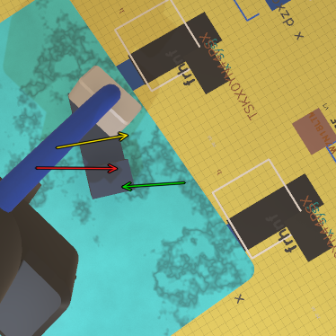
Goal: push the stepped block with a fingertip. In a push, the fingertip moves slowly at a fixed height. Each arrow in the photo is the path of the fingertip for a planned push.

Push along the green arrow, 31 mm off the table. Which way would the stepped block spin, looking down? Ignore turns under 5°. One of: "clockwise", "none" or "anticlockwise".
clockwise
